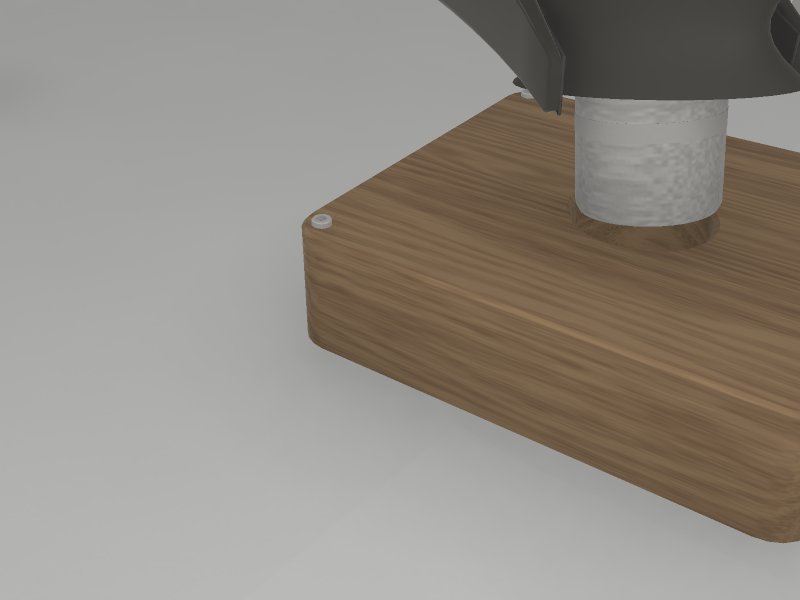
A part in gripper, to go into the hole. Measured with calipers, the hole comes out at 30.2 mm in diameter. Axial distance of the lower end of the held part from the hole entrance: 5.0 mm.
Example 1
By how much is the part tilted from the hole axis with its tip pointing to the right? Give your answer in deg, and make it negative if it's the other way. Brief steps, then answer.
Tip at (647, 205)
30 mm back along its center line: (651, 55)
If it were straight, that would be at (671, 61)
The difference has a component of 21.5 px to the left
At about 5.43 px/mm, that's 21.5 / 5.43 = 4.0 mm
Its upper end leans asin(4.0 / 30) = 8° that way, so its tip points to the right
Final answer: 8
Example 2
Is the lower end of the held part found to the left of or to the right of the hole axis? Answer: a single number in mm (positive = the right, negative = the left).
0.7
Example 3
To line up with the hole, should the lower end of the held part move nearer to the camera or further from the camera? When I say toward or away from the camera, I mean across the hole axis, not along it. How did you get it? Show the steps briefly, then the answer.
Tip at (647, 205), hole at (642, 213)
Gap along the axis ≈ 5.0 mm
Pushed straight in, it lands at (643, 226)
Its miss has a component of 12.4 px nearer to the camera
Scale that way ≈ 2.18 px/mm
Offset = 12.4 / 2.18 = 5.7 mm
Final answer: further
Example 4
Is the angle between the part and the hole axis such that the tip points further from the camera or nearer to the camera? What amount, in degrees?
9° nearer
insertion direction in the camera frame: [-0.01, 0.84, 0.55]
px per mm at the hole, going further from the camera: 2.1
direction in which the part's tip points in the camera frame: [0.08, 0.92, 0.39]
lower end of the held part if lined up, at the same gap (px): (645, 192)
